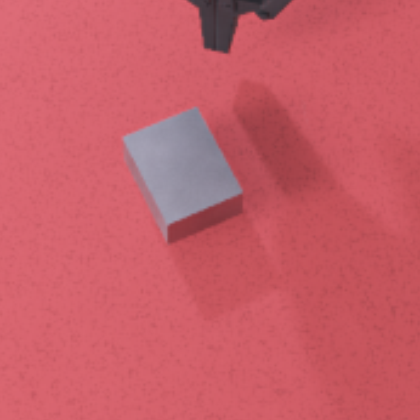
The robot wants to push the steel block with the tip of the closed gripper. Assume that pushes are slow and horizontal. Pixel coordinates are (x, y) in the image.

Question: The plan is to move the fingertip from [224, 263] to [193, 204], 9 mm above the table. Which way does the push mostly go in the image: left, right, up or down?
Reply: up

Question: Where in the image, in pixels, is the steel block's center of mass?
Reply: [182, 175]

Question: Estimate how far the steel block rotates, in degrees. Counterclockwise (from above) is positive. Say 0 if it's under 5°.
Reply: 0
